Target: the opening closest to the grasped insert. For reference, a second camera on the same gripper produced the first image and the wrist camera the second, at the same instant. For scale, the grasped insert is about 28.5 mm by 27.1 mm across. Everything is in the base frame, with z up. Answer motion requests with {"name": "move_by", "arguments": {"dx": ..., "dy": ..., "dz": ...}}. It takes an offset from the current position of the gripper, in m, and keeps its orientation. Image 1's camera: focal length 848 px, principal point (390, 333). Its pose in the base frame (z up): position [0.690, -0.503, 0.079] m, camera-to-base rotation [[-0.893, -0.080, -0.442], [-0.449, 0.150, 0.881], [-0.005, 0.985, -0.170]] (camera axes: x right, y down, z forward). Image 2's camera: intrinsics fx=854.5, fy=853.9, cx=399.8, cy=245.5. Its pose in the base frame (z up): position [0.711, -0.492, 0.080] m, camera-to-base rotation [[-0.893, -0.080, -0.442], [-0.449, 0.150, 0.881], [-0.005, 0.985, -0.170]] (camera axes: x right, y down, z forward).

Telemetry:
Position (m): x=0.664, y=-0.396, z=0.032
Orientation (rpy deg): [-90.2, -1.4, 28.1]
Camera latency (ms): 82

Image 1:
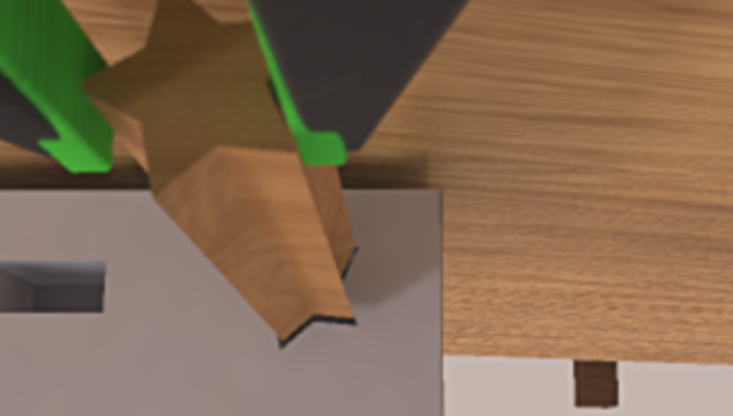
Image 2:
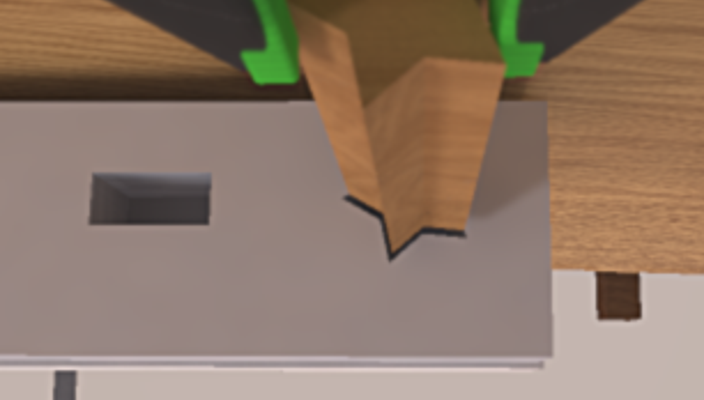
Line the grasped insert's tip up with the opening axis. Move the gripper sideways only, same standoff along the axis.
{"name": "move_by", "arguments": {"dx": 0.000, "dy": 0.000, "dz": 0.001}}
